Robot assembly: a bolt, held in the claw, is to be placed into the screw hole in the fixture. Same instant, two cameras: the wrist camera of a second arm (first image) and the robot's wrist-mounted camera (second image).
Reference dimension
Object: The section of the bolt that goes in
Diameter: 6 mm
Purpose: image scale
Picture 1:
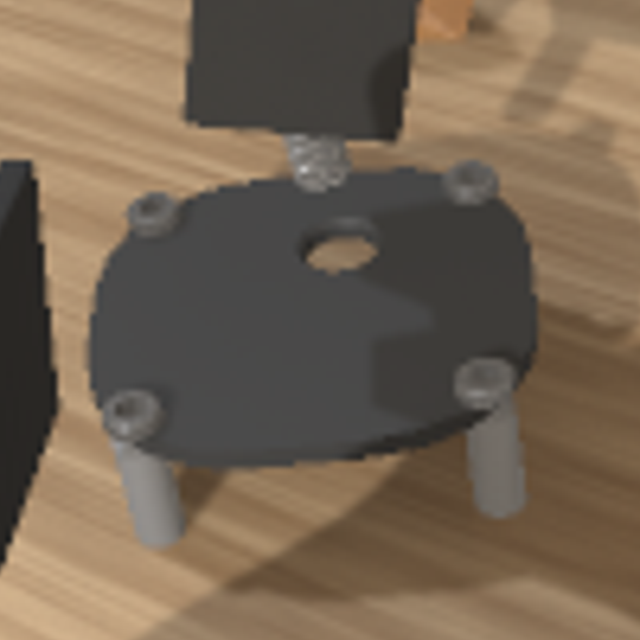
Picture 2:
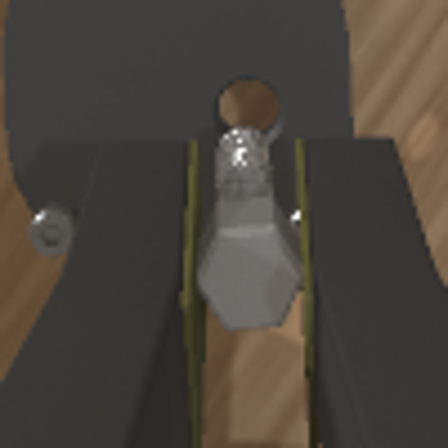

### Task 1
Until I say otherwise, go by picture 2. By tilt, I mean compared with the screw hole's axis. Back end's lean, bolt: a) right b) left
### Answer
a
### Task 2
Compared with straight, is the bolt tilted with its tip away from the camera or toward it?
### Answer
It's tilted with its tip away from the camera.
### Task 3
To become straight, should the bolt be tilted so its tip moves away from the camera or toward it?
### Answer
It should be tilted so its tip moves toward the camera.
